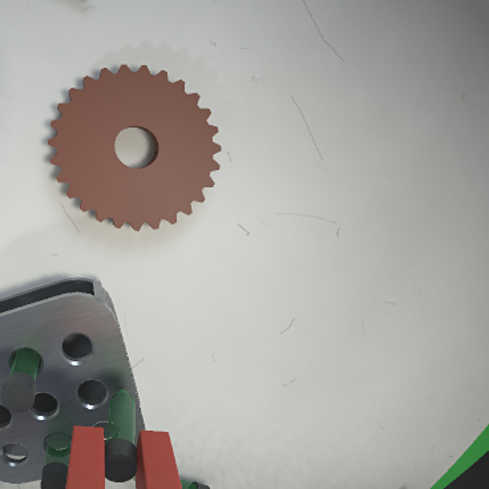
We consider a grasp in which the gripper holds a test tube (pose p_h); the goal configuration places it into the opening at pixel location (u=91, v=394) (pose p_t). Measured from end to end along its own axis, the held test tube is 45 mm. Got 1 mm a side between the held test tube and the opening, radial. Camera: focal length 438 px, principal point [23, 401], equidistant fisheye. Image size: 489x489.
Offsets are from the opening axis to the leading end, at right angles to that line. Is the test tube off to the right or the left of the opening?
It's off to the right.

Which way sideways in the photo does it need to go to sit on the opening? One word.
left

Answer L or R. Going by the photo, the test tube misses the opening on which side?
R

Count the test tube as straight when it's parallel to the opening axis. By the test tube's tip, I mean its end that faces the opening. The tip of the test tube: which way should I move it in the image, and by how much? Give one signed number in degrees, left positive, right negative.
5.6°

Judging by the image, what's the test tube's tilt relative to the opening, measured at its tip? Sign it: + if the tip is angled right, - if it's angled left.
5.6°
